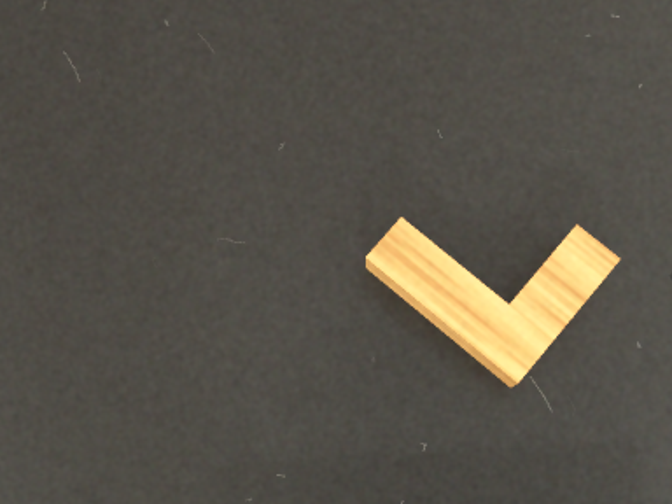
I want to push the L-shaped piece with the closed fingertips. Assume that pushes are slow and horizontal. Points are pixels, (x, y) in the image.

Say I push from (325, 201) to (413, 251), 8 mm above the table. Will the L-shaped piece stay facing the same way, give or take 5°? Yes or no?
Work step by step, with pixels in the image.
In the image, it goes mostly right.
The center of mass is at (493, 297).
The push's line passes through the center of mass.
Pushing right, through the center of mass, slides it with almost no turn.
Answer: Yes
